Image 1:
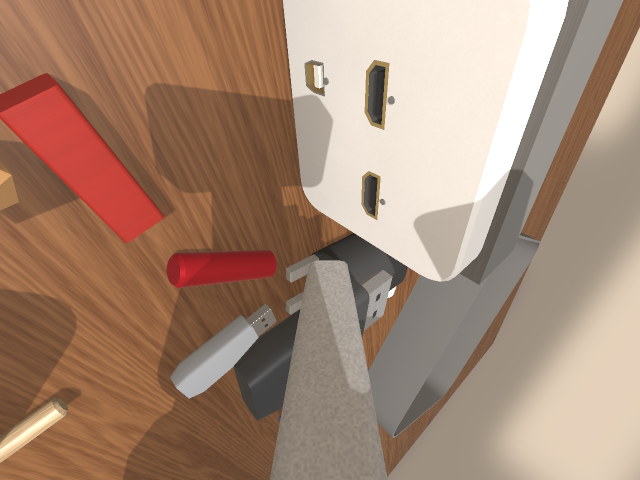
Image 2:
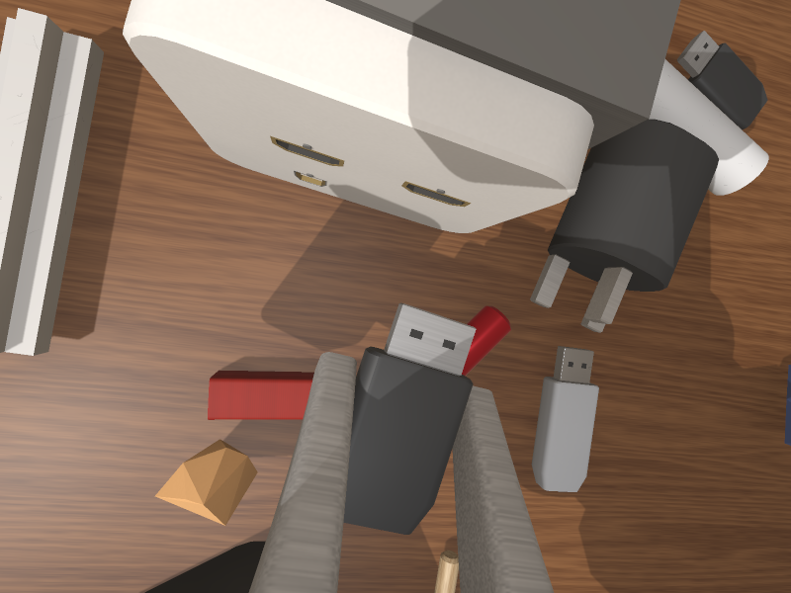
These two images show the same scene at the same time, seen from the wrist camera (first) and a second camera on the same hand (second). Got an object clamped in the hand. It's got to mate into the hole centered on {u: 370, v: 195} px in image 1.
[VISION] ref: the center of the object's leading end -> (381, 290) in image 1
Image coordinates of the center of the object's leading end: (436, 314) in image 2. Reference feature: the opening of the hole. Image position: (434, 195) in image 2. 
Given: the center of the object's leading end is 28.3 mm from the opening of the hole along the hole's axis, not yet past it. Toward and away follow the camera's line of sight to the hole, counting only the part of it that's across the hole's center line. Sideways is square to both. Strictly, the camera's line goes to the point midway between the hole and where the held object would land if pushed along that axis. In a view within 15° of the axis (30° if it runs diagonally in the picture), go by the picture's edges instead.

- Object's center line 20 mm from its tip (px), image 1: (318, 339)
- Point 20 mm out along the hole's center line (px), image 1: (325, 222)
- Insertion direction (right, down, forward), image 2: [0.27, -0.96, 0.02]
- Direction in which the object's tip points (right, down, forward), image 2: [0.31, -0.95, 0.03]
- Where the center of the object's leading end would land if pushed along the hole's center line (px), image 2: (478, 161)
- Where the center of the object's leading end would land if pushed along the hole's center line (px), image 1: (448, 235)
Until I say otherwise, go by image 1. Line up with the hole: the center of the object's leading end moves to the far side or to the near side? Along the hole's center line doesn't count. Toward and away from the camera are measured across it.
Far side
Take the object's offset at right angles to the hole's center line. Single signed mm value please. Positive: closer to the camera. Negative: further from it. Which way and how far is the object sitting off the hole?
17.0
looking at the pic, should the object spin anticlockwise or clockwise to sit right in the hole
anticlockwise
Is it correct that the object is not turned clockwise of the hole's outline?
No
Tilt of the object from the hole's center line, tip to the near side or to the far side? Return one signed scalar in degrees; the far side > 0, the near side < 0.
2.4
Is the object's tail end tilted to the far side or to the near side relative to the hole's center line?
Near side
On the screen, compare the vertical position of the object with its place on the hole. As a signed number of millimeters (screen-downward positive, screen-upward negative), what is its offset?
+23.3 mm
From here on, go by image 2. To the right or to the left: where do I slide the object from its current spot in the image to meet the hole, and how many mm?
To the left, 6.9 mm
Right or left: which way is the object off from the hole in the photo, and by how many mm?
Right, 6.9 mm
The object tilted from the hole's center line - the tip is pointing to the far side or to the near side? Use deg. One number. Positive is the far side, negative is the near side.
0.7
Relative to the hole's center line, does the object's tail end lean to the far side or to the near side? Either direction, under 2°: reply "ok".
ok
